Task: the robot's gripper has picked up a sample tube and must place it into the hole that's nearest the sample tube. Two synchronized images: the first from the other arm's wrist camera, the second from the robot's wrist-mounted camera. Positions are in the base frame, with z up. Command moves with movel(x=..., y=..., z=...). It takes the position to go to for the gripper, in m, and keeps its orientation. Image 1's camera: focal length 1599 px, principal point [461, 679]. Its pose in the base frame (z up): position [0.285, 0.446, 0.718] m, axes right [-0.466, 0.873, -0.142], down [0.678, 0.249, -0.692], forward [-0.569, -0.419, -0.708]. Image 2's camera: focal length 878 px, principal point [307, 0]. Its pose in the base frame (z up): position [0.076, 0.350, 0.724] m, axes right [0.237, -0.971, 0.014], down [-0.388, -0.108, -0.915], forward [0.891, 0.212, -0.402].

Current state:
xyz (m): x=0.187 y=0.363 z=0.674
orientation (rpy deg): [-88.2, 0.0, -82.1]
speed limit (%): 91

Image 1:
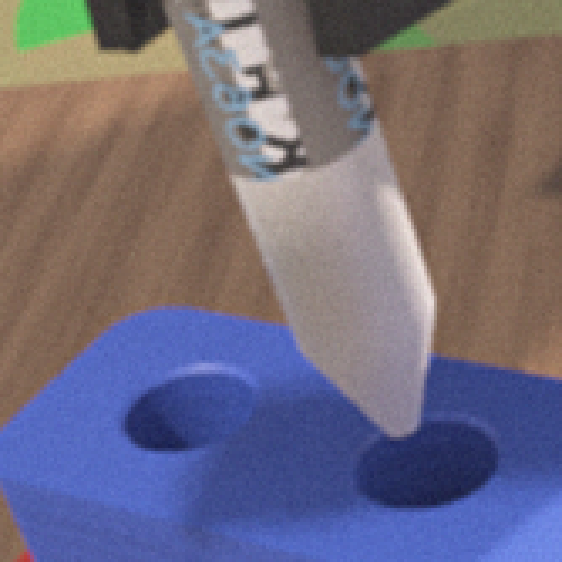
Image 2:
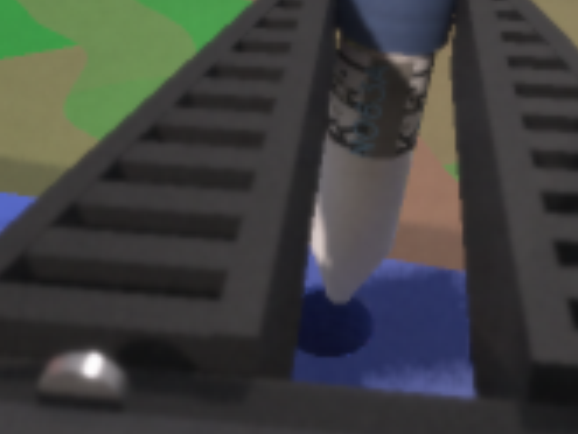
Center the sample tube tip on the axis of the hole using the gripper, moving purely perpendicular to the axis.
movel(x=0.186, y=0.364, z=0.674)

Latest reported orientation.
[-88.2, 0.0, -82.1]

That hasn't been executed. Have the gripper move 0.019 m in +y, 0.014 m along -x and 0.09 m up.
movel(x=0.173, y=0.382, z=0.764)
